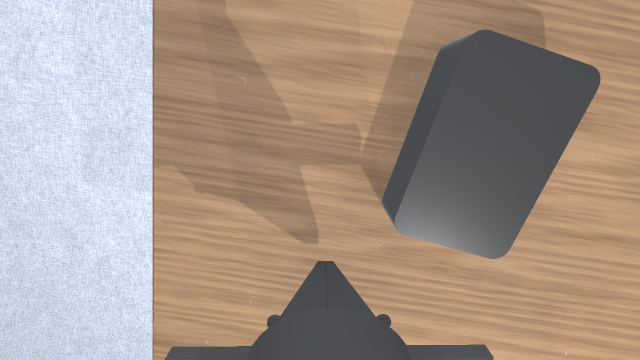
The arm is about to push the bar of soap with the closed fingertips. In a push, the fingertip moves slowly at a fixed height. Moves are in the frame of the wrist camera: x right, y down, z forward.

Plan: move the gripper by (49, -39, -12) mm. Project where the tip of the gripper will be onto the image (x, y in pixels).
(422, 197)

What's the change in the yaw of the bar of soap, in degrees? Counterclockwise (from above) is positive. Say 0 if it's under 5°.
0
